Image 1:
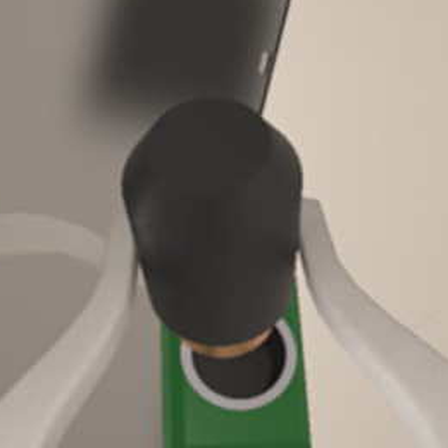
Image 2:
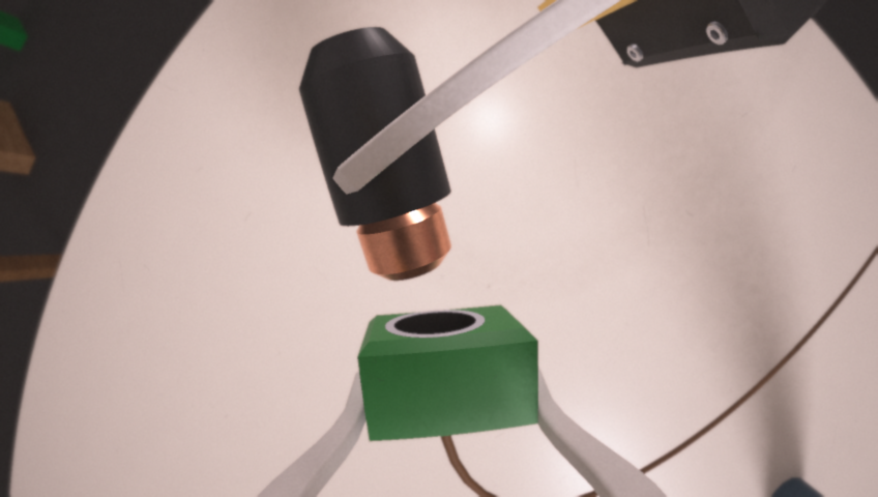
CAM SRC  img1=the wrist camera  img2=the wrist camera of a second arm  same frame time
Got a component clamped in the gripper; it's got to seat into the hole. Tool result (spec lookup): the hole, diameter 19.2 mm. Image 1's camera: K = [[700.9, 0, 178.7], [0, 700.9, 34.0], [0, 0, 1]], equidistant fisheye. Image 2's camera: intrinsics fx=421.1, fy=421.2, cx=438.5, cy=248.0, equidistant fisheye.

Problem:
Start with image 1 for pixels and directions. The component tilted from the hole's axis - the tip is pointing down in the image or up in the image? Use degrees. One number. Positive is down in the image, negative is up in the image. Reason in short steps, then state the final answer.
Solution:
Tip at (223, 317)
30 mm back along its center line: (216, 227)
If it were straight, that would be at (258, 264)
The difference has a component of 38.9 px up in the image
At about 6.48 px/mm, that's 38.9 / 6.48 = 6.0 mm
Its back end leans asin(6.0 / 30) = 12° that way, so its tip points down in the image
=> 12
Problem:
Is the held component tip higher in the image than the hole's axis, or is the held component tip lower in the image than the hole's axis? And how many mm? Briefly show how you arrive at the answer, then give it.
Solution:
Tip at (223, 317), hole at (239, 353)
Gap along the axis ≈ 13.9 mm
Pushed straight in, it lands at (212, 334)
Its miss has a component of 18.8 px up in the image
Scale that way ≈ 4.82 px/mm
Offset = 18.8 / 4.82 = 3.9 mm
=> Higher, 3.9 mm
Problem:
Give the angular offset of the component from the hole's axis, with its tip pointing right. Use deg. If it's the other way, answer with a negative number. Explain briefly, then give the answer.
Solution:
Tip at (223, 317)
30 mm back along its center line: (216, 227)
If it were straight, that would be at (258, 264)
The difference has a component of 39.3 px left
At about 6.89 px/mm, that's 39.3 / 6.89 = 5.7 mm
Its back end leans asin(5.7 / 30) = 11° that way, so its tip points right
=> 11
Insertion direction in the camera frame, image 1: [-0.11, 0.61, 0.79]
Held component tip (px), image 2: (413, 267)
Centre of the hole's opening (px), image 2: (434, 322)
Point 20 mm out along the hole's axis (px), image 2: (428, 236)
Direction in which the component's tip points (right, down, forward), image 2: [0.26, 0.92, 0.29]
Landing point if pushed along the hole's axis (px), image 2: (418, 329)
